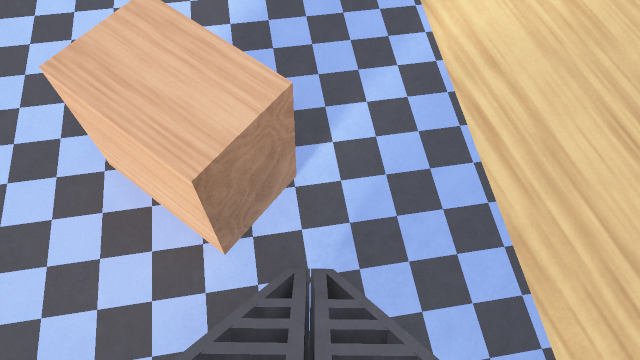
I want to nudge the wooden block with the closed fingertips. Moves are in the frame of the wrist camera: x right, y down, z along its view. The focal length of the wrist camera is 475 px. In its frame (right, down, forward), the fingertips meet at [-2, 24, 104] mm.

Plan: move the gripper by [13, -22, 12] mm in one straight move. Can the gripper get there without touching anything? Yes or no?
Yes
